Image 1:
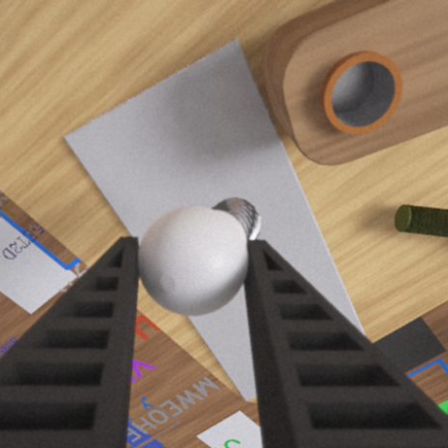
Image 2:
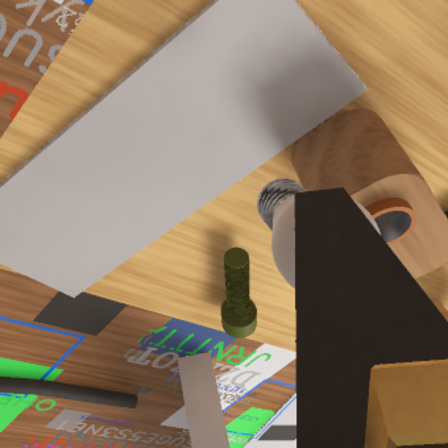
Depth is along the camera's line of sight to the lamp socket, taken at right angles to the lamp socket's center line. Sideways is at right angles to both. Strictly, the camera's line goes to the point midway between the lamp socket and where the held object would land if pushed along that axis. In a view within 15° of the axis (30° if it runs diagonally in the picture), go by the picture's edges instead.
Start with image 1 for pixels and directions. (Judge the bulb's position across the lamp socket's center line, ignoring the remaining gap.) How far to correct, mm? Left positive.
-29.3 mm
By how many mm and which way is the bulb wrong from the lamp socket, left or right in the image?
29.3 mm left
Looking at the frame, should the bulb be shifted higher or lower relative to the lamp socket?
Higher
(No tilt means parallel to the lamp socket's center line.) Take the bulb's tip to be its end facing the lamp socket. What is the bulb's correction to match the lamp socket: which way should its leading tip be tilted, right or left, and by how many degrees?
Left, 26 degrees
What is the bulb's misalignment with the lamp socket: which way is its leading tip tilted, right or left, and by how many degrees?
Right, 26 degrees
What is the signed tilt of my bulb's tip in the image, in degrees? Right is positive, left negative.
26°
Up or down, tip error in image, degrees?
Down 8°
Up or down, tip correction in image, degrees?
Up 8°
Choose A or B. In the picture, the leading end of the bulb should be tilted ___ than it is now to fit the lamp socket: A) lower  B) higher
B
